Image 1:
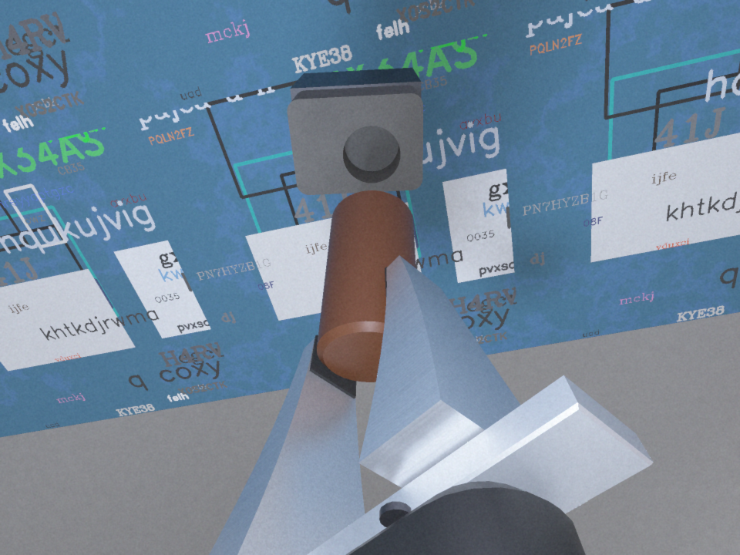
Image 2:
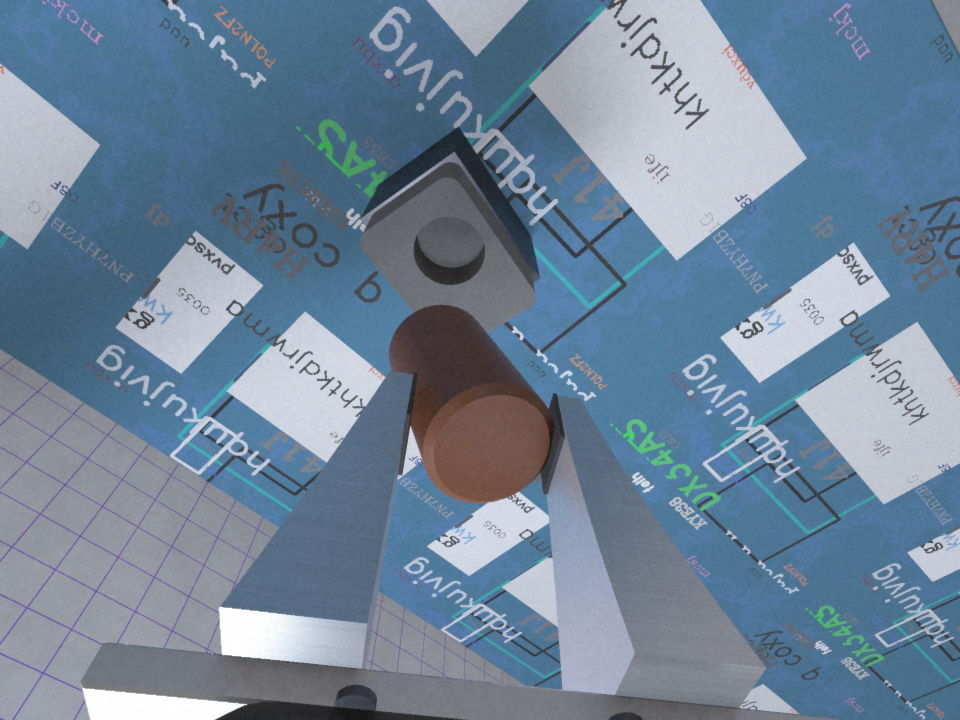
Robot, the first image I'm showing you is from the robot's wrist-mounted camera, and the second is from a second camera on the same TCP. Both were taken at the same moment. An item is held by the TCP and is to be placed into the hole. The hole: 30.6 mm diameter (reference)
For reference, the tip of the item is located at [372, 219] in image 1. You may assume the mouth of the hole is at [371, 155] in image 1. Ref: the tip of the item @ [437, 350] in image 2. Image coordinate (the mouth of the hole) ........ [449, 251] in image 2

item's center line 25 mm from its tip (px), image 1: [371, 268]
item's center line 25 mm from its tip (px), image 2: [455, 383]
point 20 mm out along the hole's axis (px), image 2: [447, 269]
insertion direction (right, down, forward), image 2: [0.00, -0.51, 0.86]
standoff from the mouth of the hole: 85 mm
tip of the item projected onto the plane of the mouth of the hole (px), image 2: [449, 251]
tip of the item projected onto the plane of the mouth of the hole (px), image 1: [371, 155]

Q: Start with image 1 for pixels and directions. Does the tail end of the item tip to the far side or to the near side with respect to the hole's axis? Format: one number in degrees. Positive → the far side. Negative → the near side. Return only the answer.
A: +17
